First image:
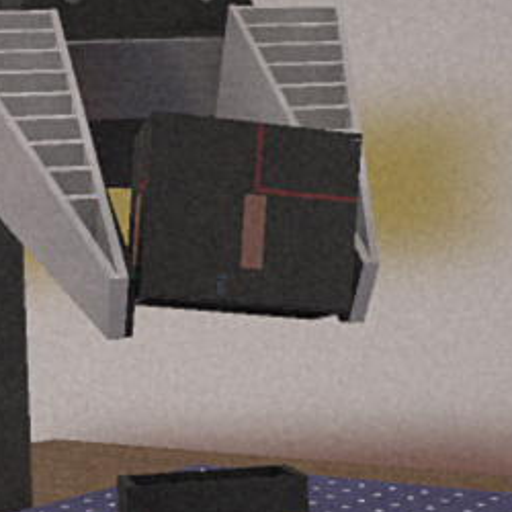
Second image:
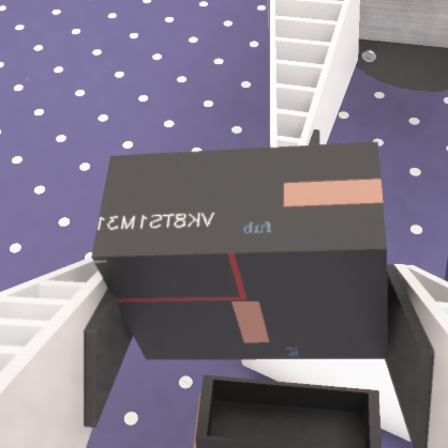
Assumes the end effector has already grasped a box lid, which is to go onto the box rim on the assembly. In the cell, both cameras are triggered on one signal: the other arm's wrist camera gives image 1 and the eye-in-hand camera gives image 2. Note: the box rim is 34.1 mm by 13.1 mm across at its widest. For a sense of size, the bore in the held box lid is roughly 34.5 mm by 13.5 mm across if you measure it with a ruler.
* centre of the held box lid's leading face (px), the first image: (233, 308)
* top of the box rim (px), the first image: (209, 475)
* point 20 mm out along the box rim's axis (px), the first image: (206, 370)
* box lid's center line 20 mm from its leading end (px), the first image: (240, 200)
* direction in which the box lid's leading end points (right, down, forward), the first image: [-0.07, 1.00, 0.01]
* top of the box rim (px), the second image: (288, 414)
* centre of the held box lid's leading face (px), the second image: (265, 310)
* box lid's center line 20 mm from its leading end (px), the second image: (248, 245)
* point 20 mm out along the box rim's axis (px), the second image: (292, 360)
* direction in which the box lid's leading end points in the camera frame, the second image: [0.19, 0.64, 0.74]
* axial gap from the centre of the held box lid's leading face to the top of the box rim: 31.3 mm
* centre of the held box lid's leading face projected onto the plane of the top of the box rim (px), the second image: (263, 401)
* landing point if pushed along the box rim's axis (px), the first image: (238, 475)

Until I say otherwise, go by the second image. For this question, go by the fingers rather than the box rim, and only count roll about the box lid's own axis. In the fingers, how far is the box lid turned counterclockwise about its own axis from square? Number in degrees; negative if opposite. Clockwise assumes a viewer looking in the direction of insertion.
0

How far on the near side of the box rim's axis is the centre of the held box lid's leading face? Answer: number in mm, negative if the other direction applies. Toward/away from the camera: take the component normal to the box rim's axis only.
-2.1

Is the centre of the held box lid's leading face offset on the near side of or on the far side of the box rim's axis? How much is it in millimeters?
2.1 mm to the far side

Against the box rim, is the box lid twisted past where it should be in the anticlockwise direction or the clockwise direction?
anticlockwise

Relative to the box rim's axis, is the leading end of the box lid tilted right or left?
right

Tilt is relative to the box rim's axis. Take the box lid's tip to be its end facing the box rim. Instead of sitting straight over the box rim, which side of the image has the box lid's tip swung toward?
Right

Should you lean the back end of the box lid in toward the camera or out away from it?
away

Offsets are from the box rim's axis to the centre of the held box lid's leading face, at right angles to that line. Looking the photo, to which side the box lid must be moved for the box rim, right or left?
Right

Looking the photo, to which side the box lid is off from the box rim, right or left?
Left
